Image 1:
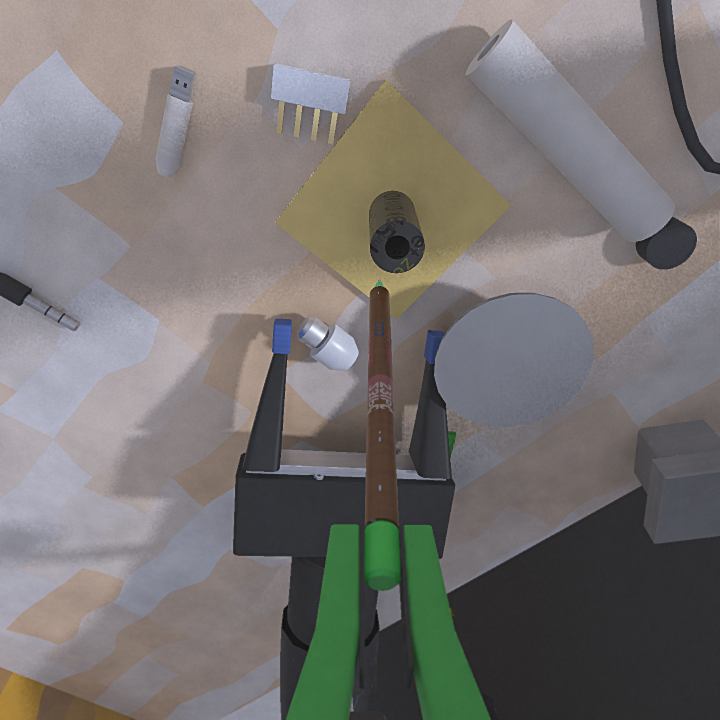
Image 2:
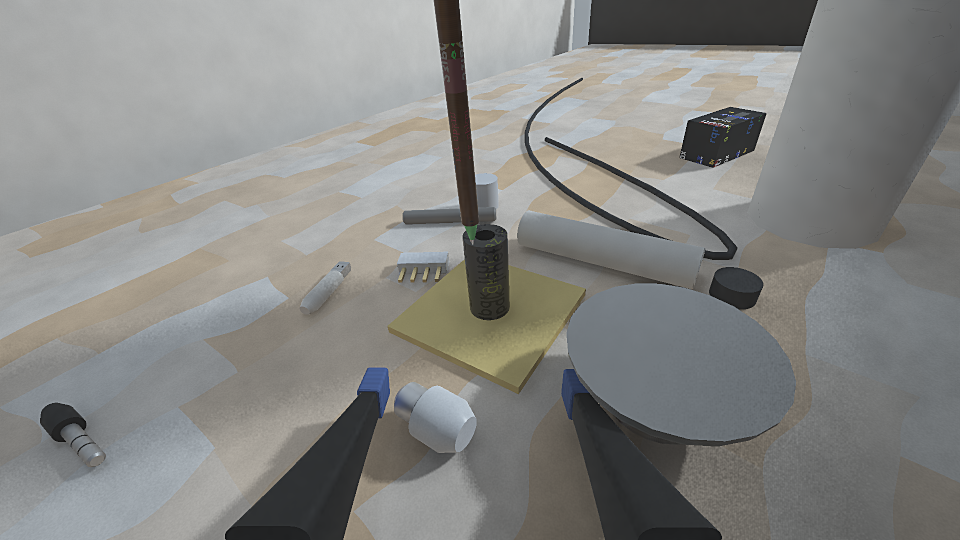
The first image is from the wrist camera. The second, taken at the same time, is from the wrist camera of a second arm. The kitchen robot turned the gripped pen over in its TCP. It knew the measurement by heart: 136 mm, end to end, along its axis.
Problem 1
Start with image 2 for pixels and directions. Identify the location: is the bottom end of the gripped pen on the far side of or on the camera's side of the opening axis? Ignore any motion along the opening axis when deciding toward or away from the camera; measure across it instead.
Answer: Camera's side
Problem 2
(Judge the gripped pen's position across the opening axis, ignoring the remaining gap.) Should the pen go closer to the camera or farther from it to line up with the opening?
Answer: Farther
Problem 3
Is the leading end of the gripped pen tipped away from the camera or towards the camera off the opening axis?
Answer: Away
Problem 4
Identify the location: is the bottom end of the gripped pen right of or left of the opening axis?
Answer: Left
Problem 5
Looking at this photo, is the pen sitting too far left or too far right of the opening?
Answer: It's sitting too far left.
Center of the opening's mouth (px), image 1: (397, 247)
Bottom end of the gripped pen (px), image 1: (379, 280)
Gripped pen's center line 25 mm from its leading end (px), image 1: (379, 310)
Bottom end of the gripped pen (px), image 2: (472, 243)
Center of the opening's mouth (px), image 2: (484, 235)
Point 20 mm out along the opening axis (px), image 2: (482, 199)
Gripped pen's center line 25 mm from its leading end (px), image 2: (467, 197)
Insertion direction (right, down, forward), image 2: [0.07, 0.81, 0.58]
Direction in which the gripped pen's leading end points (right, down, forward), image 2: [0.08, 0.76, 0.64]
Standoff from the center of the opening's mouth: 3.7 mm
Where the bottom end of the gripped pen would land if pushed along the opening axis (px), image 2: (473, 250)
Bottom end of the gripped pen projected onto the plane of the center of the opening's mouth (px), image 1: (379, 276)
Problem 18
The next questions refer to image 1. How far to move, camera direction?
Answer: 11.9 mm toward the camera.
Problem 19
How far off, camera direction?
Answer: 11.9 mm too far from the camera.
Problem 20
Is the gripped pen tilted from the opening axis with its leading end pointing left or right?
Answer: Right
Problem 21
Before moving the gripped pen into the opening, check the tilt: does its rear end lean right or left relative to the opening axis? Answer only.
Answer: Left
